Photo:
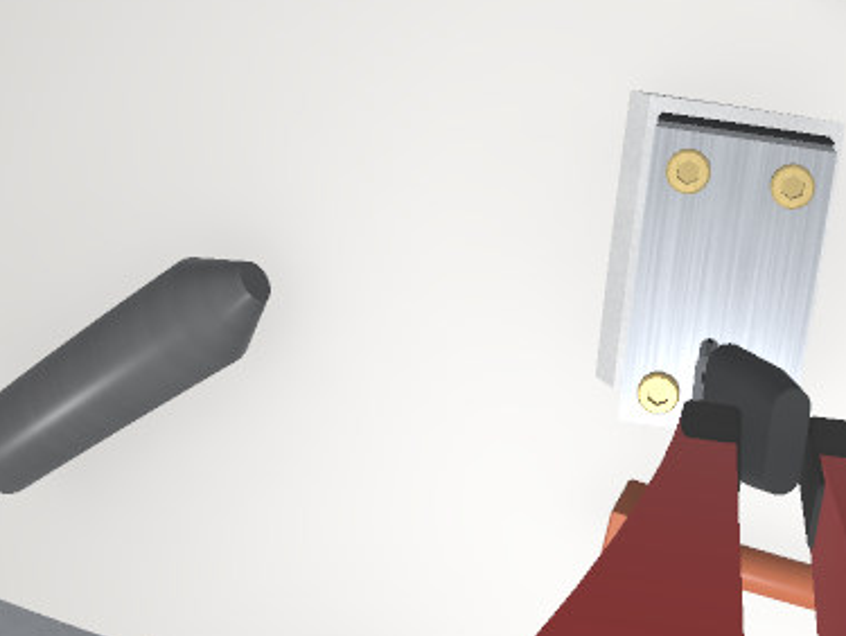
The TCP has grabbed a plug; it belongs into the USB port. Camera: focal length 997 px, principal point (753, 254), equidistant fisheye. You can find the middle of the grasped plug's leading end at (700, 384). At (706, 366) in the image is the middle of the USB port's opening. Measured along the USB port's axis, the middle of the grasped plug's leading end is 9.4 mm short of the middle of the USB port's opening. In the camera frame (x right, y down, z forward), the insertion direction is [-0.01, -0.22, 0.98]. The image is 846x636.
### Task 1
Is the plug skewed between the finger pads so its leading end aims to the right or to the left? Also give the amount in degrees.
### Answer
left, 24°
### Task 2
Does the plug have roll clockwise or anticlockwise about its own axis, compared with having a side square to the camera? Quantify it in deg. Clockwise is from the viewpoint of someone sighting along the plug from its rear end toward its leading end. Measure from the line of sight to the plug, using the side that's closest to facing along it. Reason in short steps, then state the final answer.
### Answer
Across its leading end, its midline runs from (697, 413) to (704, 355)
Square to the camera, that would run from (684, 409) to (717, 360)
So it's rolled about 30° anticlockwise
Answer: anticlockwise, 30°
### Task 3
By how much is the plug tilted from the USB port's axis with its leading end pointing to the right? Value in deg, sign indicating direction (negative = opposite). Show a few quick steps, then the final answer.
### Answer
Leading end at (700, 384)
20 mm back along its center line: (764, 427)
If it were straight, that would be at (694, 442)
The difference has a component of 68.9 px to the right
At about 8.46 px/mm, that's 68.9 / 8.46 = 8.1 mm
Its rear end leans asin(8.1 / 20) = 24° that way, so its leading end points to the left
Answer: -24
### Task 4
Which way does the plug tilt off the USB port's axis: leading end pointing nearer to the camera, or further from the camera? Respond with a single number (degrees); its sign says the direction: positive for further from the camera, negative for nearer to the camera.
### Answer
6
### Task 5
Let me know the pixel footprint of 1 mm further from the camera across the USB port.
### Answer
6.5
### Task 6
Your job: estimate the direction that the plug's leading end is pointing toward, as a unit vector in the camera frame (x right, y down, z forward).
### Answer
[-0.43, -0.14, 0.89]
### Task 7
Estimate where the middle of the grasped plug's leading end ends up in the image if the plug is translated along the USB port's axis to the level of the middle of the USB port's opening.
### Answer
(703, 362)
